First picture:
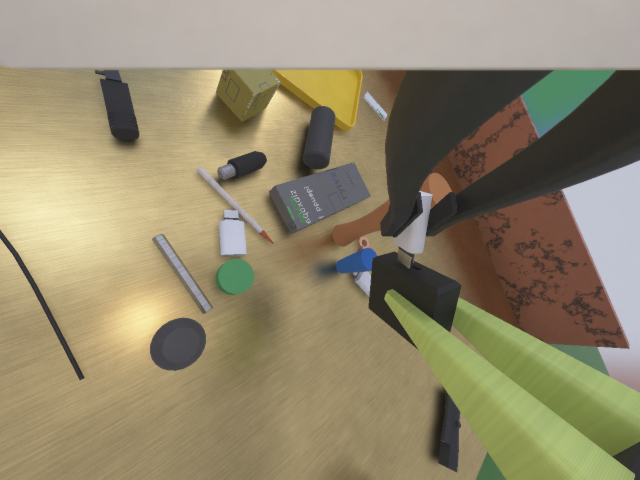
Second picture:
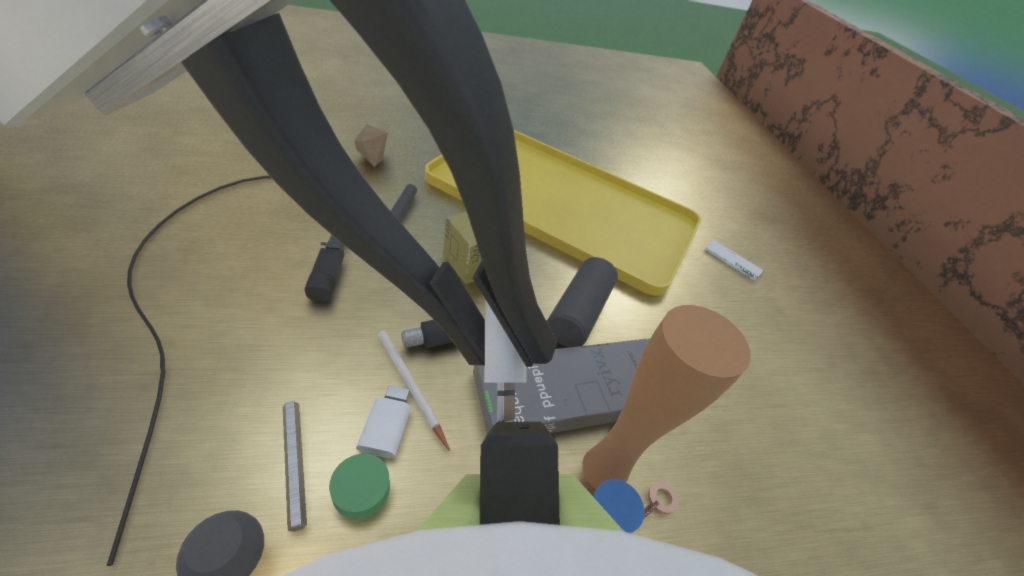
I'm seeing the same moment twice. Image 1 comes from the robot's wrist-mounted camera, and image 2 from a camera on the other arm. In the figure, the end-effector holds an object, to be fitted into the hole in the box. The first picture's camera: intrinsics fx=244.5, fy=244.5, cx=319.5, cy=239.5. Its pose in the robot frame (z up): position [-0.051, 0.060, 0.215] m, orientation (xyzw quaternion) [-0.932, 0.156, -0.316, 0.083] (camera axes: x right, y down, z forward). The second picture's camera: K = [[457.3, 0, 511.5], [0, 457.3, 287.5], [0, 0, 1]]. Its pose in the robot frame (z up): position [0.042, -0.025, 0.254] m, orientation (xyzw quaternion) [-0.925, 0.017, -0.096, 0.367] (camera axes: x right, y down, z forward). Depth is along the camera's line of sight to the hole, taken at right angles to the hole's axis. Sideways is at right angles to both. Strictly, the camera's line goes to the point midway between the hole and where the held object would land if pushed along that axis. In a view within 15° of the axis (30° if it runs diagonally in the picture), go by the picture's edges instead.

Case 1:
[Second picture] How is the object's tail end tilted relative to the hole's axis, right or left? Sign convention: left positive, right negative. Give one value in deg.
0

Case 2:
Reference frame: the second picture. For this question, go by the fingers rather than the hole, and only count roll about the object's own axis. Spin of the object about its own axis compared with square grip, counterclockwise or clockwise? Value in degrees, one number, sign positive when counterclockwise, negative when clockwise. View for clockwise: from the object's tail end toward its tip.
+15

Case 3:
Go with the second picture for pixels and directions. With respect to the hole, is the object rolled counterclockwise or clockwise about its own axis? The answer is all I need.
Clockwise
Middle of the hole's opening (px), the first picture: x=410, y=264
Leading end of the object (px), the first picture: x=404, y=263
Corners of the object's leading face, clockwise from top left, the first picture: x=397, y=259, x=400, y=259, x=412, y=268, x=409, y=268
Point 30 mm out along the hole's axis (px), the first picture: x=417, y=214
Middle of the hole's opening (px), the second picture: x=523, y=426
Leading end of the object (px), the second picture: x=506, y=420
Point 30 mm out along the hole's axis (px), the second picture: x=523, y=326
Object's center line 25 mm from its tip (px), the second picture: x=506, y=336
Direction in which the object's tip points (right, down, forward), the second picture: [0.00, 0.98, -0.21]
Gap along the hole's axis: 2 mm
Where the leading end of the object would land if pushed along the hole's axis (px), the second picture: x=506, y=426
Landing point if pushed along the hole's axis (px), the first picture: x=404, y=266
